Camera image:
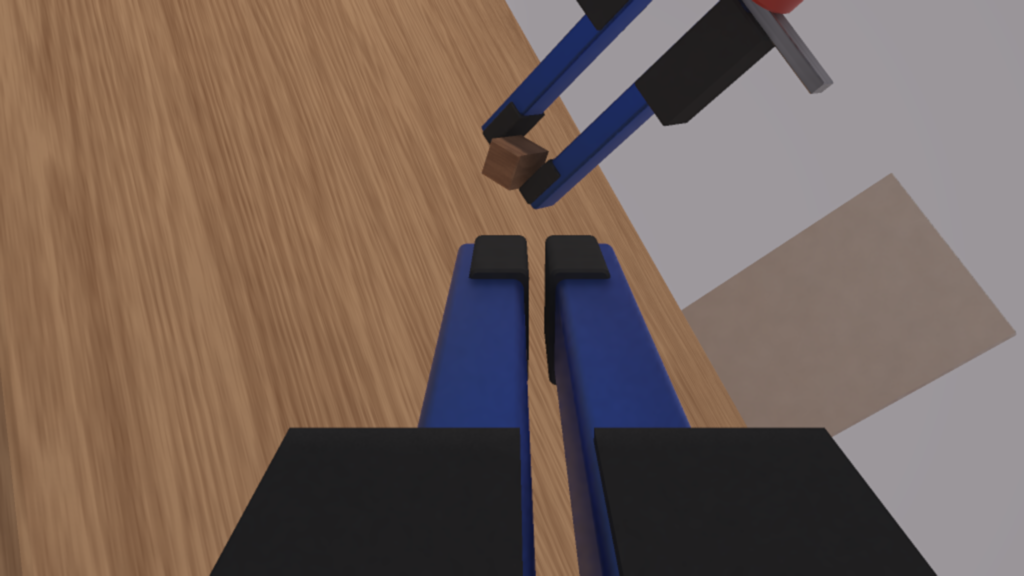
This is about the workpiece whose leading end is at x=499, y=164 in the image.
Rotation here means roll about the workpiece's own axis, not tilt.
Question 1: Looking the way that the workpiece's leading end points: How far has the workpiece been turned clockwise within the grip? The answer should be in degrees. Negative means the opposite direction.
27
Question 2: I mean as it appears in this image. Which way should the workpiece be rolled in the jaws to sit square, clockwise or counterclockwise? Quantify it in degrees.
clockwise, 27°
